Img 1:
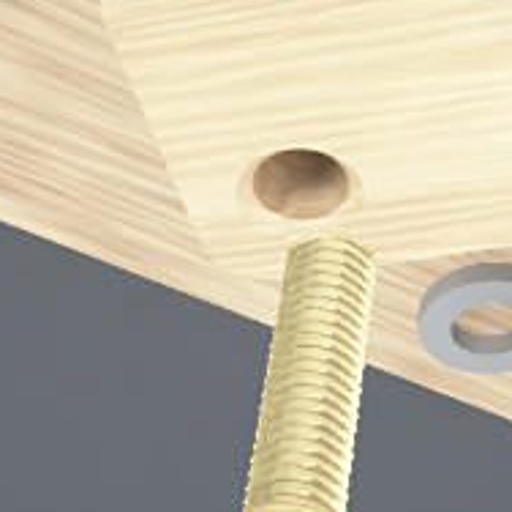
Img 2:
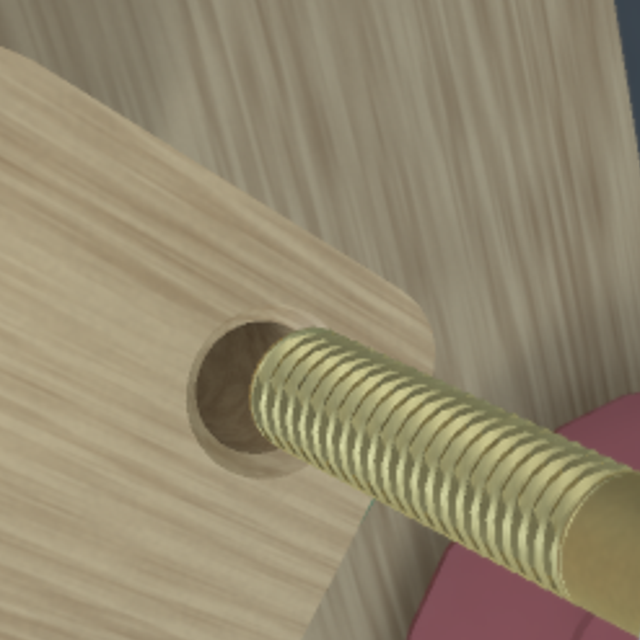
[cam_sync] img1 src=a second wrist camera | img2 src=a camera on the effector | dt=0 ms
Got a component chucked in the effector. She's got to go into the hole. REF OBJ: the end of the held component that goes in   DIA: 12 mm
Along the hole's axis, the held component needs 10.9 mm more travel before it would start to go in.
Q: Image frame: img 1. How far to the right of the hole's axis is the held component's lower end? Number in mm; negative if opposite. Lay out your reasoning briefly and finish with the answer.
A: Tip at x=331, y=261, hole at x=300, y=196
Gap along the axis ≈ 10.9 mm
Pushed straight in, it lands at x=334, y=198
Its miss has a component of 34.0 px right
Scale that way ≈ 7.54 px/mm
Offset = 34.0 / 7.54 = 4.5 mm
Answer: +4.5
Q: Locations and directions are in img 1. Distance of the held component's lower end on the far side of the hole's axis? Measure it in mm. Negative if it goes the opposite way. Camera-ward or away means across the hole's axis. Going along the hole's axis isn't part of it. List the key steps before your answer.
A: Img 1: tip at x=331, y=261, hole at x=300, y=196
Img 2: tip at x=304, y=389, hole at x=271, y=393
Let g be the gap along the axis, d the offset away from img 1's camera, and s the offset to the right in img 1
s ≈ 4.5 mm
In img 1 it looks 7.9 mm out along the axis: 0.72 g + 0.7 d - 0.01 s = 7.9
In img 2 it looks -1.6 mm across the axis (down is positive): -0.95 d - 0.32 s = -1.6
Solving: g = 10.9 mm, d = 0.2 mm
Answer: +0.2
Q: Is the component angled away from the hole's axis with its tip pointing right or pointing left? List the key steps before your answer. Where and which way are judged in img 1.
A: Tip at x=331, y=261
30 mm back along its center line: x=303, y=452
If it were straight, that would be at x=323, y=454
The difference has a component of 20.3 px left
At about 8.47 px/mm, that's 20.3 / 8.47 = 2.4 mm
Its rear end leans asin(2.4 / 30) = 5° that way, so its tip points right
Answer: Right
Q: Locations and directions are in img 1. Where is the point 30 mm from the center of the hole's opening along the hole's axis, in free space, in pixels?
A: x=289, y=377
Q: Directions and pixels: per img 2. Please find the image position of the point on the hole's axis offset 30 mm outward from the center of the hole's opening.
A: x=458, y=477
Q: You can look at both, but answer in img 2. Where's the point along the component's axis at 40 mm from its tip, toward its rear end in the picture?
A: x=605, y=537
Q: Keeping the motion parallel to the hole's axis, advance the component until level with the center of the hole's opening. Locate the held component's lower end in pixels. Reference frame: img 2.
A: x=241, y=361
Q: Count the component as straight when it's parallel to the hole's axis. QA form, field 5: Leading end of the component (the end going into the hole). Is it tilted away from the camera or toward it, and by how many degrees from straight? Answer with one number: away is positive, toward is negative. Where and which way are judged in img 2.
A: -4°
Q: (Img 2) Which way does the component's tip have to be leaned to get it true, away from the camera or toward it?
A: Away
